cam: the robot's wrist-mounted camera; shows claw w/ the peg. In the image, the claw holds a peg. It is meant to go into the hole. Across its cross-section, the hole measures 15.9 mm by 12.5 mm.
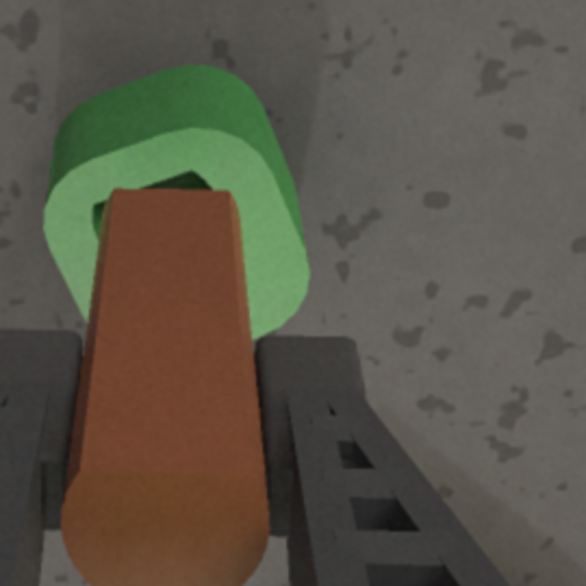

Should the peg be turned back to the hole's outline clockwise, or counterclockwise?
counterclockwise

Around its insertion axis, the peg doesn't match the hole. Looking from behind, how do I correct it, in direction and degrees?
Counter-clockwise by 22°

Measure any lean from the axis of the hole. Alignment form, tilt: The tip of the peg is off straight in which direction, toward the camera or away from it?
The tip is off straight by 8° away from the camera.

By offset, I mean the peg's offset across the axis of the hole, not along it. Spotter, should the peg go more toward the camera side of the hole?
No

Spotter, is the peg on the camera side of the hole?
Yes

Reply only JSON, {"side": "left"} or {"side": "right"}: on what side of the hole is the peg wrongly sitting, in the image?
{"side": "right"}

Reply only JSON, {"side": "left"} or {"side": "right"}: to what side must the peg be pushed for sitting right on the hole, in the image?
{"side": "left"}
